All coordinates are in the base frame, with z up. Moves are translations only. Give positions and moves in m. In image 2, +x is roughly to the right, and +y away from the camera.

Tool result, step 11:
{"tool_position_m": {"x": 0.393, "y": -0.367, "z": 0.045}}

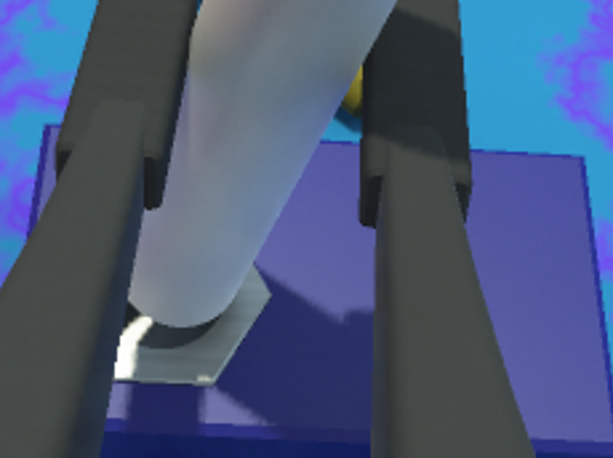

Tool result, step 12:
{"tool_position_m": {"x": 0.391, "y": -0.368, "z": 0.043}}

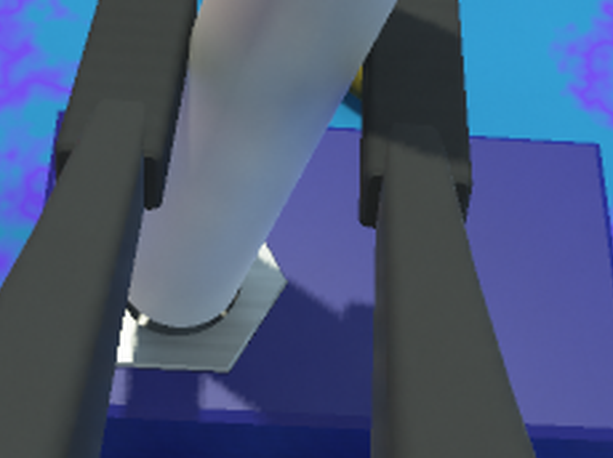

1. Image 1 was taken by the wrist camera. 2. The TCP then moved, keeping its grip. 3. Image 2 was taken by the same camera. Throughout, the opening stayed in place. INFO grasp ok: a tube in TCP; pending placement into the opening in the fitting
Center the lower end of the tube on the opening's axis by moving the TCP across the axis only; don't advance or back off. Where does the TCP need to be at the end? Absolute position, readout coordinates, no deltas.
{"x": 0.391, "y": -0.368, "z": 0.043}
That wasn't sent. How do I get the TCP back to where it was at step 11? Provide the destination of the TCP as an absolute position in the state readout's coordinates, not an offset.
{"x": 0.393, "y": -0.367, "z": 0.045}
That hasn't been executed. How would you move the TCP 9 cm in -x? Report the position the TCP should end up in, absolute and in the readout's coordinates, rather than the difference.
{"x": 0.301, "y": -0.368, "z": 0.043}
